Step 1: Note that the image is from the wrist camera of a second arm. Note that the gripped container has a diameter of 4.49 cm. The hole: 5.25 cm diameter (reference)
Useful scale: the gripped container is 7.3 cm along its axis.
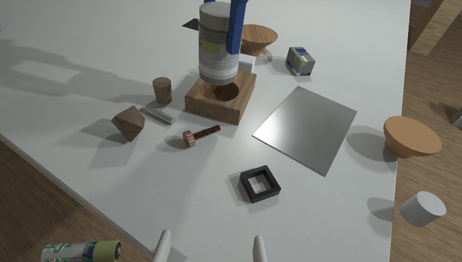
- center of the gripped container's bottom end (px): (217, 75)
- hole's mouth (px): (219, 89)
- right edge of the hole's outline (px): (239, 90)
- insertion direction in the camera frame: [-0.09, 0.70, 0.71]
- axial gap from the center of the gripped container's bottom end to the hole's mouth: 29.3 mm
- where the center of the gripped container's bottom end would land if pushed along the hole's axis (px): (216, 95)
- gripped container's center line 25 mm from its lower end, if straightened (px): (219, 56)
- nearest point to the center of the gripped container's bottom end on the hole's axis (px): (220, 69)
